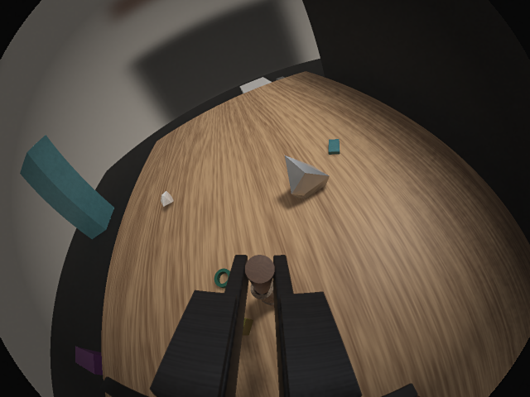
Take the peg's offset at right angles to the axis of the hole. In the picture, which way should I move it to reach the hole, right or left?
left
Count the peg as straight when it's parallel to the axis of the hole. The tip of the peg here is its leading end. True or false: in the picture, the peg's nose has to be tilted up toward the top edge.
False
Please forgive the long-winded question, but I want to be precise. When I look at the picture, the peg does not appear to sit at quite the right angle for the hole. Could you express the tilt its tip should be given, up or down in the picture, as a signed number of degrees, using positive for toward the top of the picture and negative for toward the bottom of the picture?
-7.2°
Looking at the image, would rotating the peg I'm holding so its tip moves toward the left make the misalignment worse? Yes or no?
Yes
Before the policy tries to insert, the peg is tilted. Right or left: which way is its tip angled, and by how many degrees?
Left, 19.3 degrees
